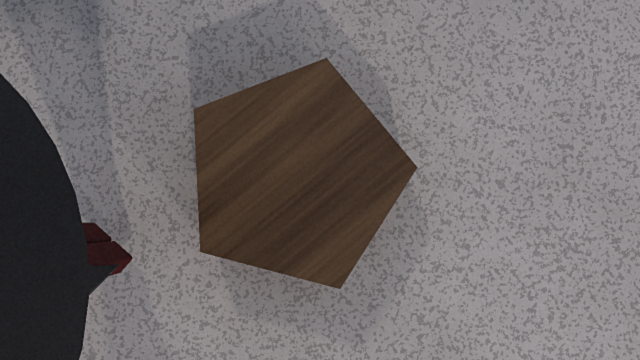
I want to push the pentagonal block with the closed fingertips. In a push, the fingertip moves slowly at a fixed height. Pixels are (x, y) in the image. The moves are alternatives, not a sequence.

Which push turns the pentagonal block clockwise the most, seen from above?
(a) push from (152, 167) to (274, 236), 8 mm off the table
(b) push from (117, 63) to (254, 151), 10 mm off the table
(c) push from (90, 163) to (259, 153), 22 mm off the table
(c)
